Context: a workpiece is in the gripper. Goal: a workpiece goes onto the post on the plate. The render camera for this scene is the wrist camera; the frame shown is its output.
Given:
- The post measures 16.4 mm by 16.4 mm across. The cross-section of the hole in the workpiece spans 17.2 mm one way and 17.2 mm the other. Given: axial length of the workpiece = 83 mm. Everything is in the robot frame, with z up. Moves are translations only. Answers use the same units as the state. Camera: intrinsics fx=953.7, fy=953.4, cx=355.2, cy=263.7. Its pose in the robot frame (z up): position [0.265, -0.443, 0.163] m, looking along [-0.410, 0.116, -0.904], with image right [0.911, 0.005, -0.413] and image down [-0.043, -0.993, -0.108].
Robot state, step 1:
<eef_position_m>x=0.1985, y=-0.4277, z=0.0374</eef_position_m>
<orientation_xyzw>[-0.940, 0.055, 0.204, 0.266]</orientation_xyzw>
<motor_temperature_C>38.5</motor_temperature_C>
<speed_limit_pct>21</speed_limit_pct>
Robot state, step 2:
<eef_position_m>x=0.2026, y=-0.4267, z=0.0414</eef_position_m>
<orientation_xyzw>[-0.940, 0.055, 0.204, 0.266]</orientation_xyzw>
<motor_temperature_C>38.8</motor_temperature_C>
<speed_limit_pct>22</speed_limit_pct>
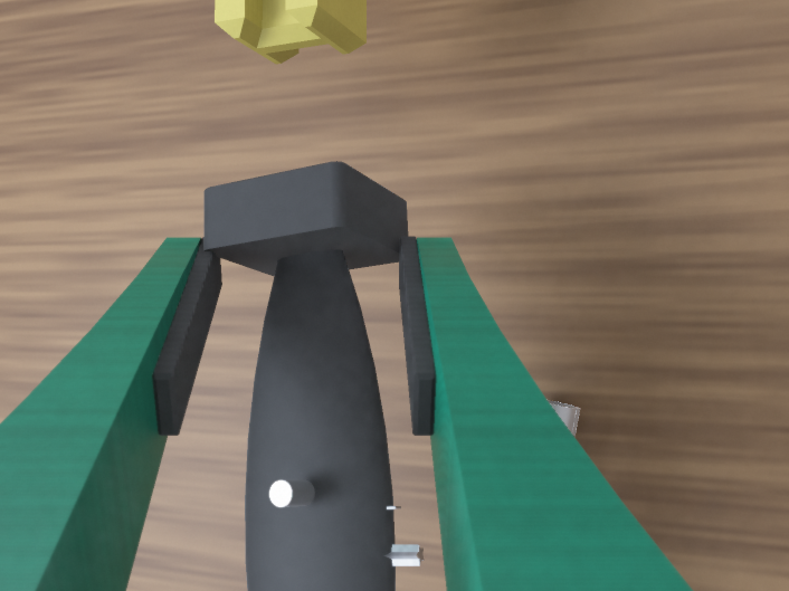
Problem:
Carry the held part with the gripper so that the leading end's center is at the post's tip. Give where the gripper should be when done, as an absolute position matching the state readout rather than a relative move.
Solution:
x=0.1998, y=-0.4043, z=0.0417
